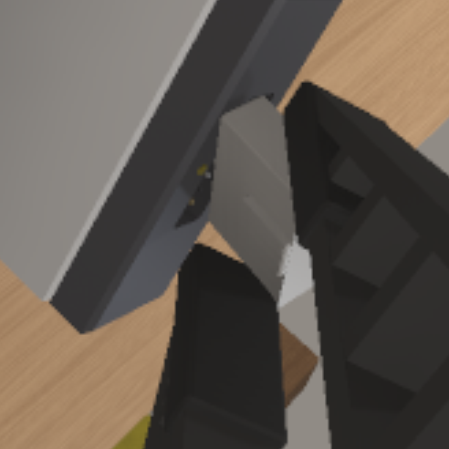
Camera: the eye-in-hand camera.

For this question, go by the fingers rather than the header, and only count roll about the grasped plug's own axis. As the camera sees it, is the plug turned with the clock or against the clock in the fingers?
against

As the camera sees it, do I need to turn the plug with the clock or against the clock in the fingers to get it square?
with

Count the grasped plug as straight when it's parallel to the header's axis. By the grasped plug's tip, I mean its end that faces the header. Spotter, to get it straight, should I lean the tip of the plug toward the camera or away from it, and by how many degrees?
Toward the camera, 10°

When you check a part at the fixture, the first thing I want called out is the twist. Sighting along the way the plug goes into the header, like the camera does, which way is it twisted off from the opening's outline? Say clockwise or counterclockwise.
counterclockwise

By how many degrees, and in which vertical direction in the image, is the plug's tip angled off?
7° up

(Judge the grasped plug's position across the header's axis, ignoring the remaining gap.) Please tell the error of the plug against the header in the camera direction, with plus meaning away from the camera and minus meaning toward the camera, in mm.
-2.3 mm

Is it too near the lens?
Yes

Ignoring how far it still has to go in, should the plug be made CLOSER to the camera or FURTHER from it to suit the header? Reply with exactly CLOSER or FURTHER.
FURTHER

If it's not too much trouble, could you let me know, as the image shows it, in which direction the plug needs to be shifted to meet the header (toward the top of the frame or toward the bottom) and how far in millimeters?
Toward the bottom of the frame, 1.2 mm
